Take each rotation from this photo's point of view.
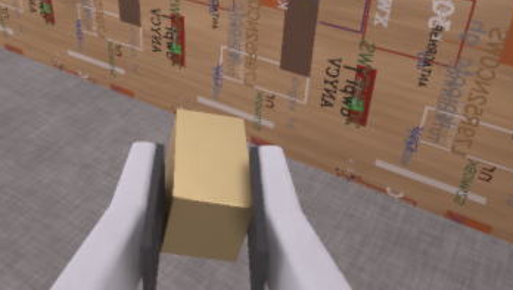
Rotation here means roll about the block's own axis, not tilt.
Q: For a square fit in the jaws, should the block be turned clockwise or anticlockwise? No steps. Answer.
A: anticlockwise
